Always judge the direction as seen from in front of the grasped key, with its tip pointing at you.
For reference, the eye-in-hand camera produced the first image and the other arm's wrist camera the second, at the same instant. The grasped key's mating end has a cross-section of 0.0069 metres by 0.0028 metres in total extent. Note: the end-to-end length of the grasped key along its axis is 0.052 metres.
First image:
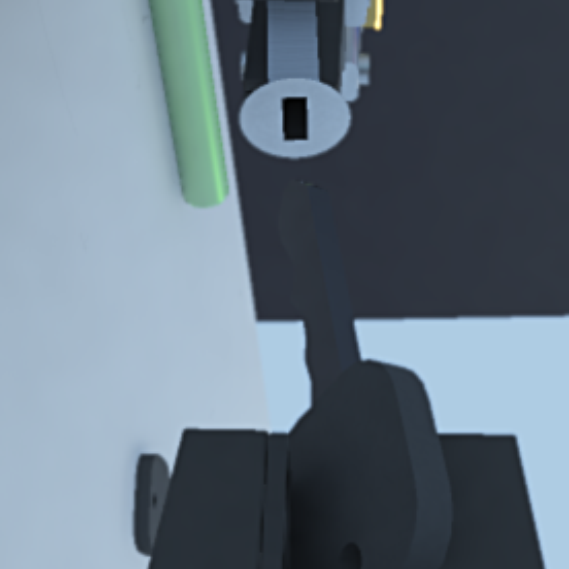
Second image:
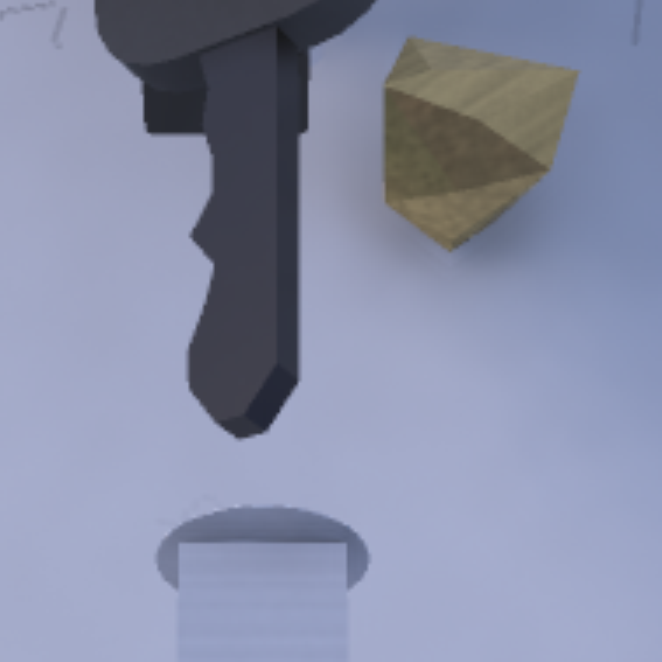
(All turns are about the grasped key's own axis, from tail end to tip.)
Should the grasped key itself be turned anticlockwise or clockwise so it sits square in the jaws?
clockwise
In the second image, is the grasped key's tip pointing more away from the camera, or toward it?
toward
